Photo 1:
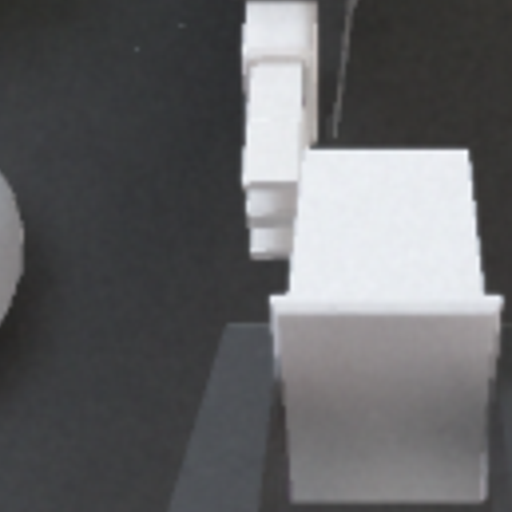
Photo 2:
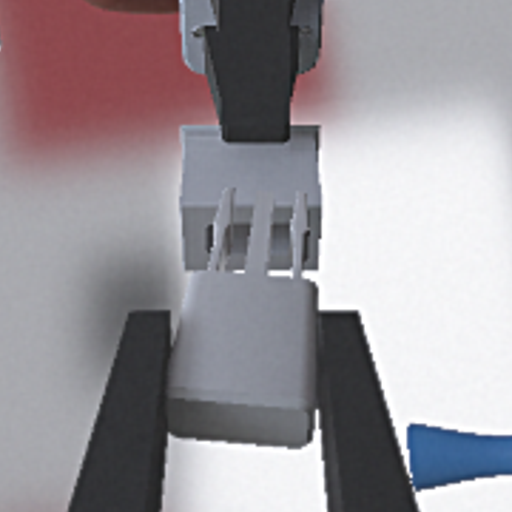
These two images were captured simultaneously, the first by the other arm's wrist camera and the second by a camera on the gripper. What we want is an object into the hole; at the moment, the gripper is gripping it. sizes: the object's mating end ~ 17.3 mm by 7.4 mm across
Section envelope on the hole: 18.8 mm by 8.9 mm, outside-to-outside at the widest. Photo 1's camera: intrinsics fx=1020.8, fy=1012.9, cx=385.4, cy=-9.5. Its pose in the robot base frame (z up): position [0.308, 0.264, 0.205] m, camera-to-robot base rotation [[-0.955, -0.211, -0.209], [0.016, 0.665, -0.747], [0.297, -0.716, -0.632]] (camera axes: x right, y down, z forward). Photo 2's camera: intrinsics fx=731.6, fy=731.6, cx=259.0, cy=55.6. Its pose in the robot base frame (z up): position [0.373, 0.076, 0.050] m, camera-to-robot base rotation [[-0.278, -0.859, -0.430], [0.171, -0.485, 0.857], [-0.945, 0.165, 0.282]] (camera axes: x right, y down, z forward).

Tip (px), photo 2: (265, 205)
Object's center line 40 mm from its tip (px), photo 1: (283, 31)
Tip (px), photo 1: (275, 221)
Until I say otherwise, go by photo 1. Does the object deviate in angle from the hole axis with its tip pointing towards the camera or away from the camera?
Away
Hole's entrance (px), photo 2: (251, 239)
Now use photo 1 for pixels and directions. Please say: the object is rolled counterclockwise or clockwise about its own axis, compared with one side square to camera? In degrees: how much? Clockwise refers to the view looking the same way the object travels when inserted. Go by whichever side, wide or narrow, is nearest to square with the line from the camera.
Clockwise, 5 deg
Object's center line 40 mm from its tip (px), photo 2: (242, 383)
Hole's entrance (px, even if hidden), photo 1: (385, 237)
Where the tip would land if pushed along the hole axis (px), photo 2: (264, 185)
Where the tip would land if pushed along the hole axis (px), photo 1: (271, 252)
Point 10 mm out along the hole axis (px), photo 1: (385, 184)
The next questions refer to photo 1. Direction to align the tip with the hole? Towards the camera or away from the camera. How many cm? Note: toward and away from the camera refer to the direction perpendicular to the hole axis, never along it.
Towards, 0.38 cm
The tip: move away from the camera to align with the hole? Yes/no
No
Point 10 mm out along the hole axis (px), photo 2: (251, 276)
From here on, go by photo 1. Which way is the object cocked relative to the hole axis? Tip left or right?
Right
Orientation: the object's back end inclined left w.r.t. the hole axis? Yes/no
Yes
